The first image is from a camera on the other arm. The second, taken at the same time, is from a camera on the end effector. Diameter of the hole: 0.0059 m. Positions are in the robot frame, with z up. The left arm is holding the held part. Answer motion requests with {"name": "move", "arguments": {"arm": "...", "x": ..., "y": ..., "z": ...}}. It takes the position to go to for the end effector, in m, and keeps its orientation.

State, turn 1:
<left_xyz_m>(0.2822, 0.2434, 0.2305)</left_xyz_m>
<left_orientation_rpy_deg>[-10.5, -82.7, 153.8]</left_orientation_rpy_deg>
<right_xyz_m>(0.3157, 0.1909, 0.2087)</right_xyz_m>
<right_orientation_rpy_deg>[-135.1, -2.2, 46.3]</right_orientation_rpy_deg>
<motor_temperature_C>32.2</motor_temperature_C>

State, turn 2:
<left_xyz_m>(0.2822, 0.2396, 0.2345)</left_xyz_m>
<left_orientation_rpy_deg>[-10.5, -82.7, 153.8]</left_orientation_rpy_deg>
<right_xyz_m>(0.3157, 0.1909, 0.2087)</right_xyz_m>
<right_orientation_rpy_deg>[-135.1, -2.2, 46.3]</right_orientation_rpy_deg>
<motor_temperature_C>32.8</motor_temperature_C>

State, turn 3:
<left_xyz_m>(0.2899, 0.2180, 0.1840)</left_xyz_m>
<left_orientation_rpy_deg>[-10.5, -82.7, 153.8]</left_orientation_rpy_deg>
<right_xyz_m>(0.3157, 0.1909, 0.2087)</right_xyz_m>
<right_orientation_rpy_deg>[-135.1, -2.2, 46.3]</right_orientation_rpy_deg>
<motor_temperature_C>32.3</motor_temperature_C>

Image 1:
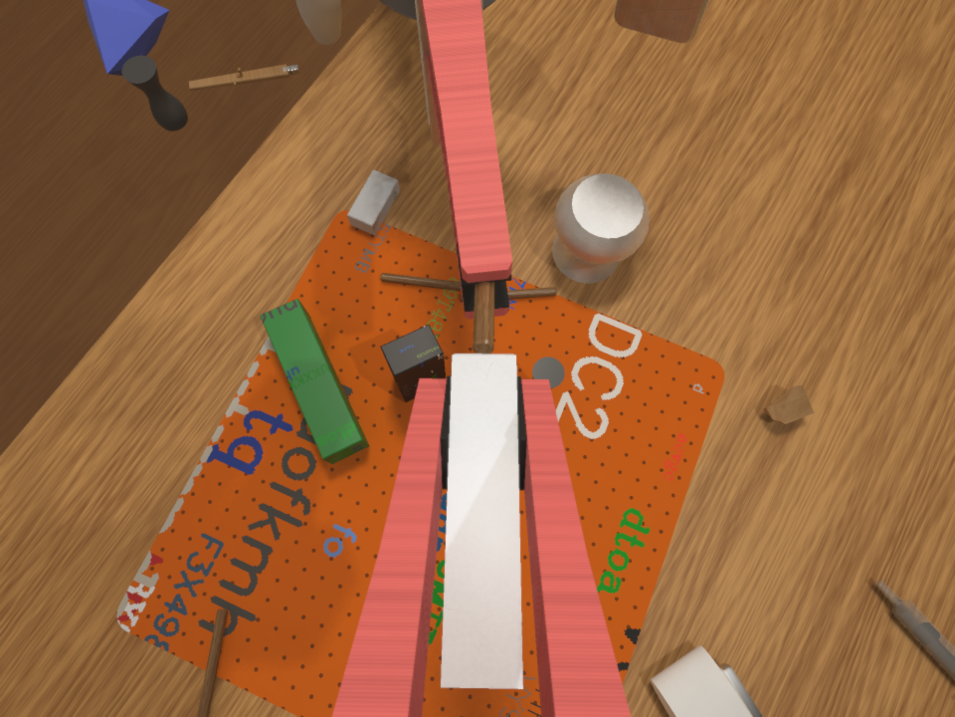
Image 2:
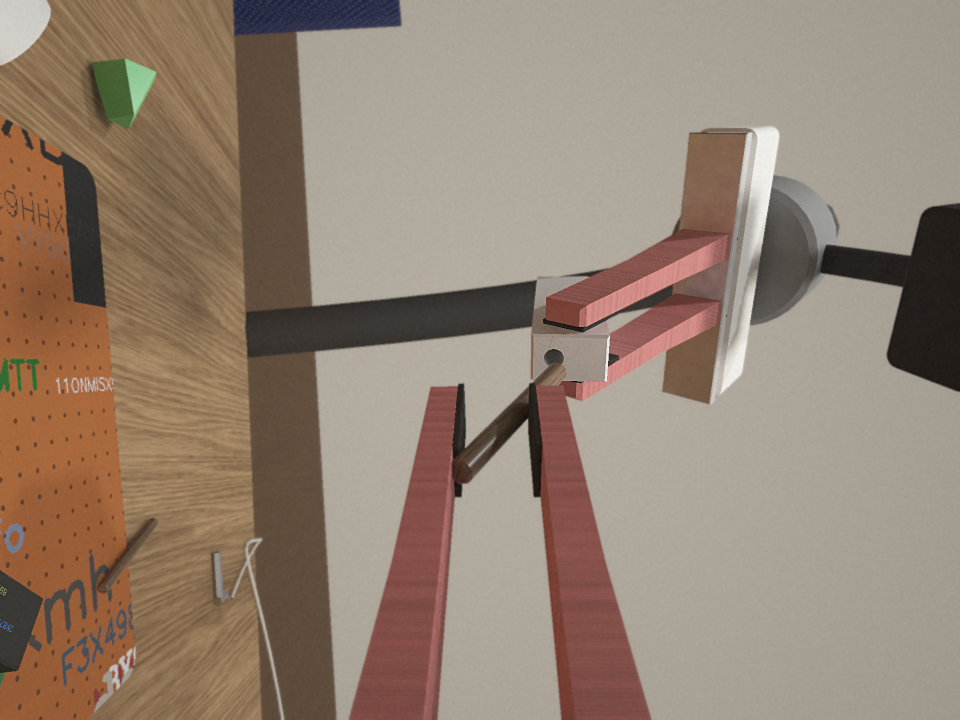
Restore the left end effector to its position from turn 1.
{"name": "move", "arguments": {"arm": "left", "x": 0.2822, "y": 0.2434, "z": 0.2305}}
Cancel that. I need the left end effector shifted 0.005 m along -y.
{"name": "move", "arguments": {"arm": "left", "x": 0.2899, "y": 0.2130, "z": 0.1840}}
